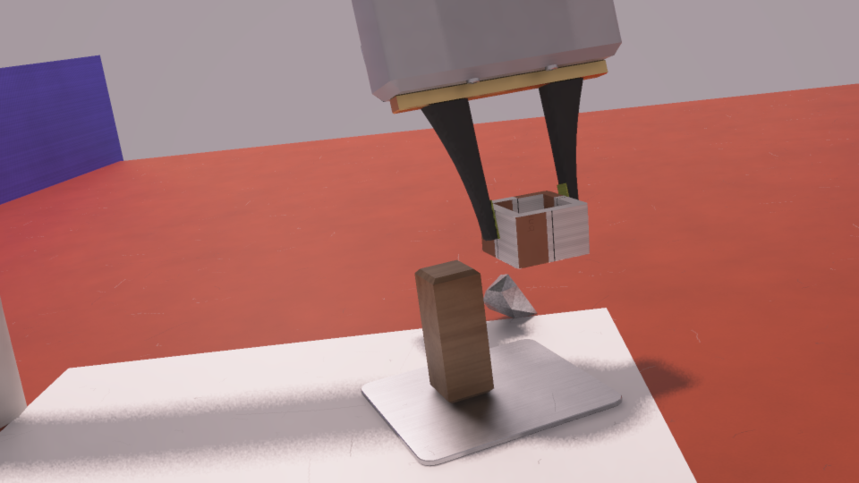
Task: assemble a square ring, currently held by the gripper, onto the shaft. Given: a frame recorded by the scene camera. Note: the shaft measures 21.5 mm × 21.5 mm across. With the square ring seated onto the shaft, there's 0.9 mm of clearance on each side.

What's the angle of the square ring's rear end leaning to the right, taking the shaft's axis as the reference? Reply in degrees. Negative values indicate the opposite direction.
2
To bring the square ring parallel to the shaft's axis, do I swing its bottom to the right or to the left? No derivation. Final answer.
right
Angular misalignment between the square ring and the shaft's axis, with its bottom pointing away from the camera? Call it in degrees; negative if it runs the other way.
0
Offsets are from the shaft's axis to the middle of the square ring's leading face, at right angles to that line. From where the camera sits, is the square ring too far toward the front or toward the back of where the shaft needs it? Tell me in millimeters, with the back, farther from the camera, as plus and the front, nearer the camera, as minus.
-14 mm
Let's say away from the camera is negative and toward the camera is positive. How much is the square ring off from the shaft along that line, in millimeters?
+14 mm
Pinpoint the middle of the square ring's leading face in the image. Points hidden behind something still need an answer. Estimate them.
[534, 252]
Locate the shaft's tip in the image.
[446, 268]
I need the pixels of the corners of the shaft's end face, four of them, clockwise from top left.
[419, 268], [456, 259], [473, 268], [435, 278]
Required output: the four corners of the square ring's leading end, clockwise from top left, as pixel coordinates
[481, 250], [550, 236], [591, 253], [517, 269]
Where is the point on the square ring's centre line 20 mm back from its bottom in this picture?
[531, 203]
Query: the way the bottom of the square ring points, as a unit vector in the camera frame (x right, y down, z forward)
[0.09, 0.96, 0.26]
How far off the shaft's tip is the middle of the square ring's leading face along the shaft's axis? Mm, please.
7 mm
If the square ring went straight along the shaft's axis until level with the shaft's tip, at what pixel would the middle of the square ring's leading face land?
[536, 268]
